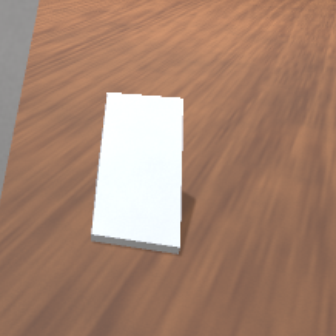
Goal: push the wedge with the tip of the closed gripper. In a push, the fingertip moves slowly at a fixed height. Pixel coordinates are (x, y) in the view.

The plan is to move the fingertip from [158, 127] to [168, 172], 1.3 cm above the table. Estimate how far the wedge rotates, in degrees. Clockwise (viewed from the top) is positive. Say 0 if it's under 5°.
22

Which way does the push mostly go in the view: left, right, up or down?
down
